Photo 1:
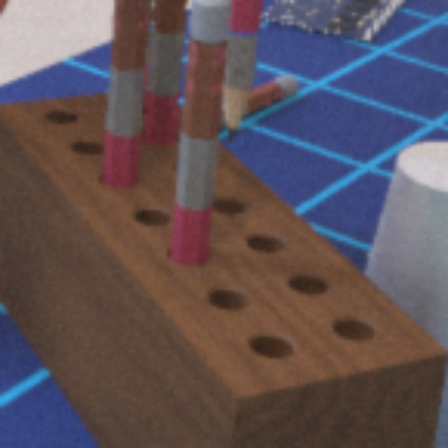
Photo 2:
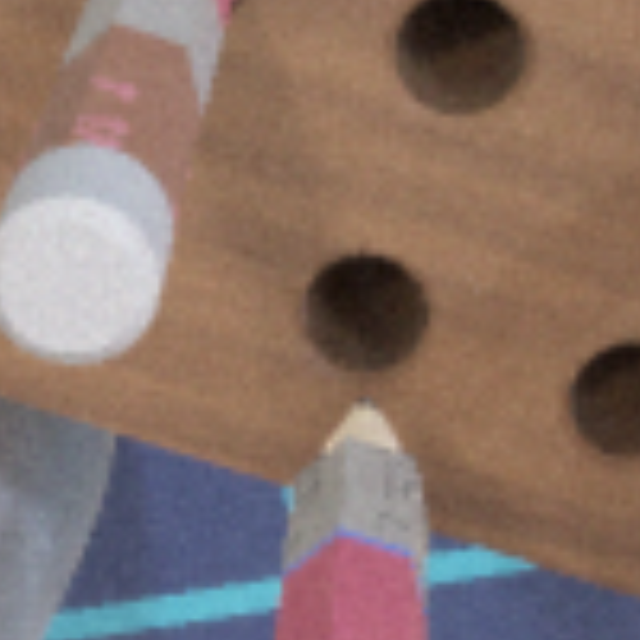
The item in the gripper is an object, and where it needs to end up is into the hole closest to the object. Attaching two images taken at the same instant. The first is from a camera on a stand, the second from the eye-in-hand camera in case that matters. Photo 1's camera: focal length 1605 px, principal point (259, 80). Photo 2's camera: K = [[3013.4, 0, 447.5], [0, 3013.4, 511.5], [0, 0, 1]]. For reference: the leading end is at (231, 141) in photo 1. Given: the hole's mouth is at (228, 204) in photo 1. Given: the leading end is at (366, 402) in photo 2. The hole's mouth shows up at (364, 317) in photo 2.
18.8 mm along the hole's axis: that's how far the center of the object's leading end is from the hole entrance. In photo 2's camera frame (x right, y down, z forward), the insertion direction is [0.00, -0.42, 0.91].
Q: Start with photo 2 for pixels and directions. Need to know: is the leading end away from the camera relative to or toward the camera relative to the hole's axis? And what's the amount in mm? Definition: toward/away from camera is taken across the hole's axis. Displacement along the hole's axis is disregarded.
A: 0.7 mm toward
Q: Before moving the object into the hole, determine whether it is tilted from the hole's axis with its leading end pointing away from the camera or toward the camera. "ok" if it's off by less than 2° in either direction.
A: ok
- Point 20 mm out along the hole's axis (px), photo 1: (235, 137)
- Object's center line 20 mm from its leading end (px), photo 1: (237, 71)
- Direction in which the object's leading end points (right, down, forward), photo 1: [-0.09, 0.92, 0.38]
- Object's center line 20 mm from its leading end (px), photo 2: (359, 518)
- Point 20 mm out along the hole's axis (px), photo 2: (357, 417)
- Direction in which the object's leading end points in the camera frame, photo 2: [0.00, -0.42, 0.91]
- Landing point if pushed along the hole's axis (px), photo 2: (372, 309)
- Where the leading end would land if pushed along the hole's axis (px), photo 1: (225, 204)
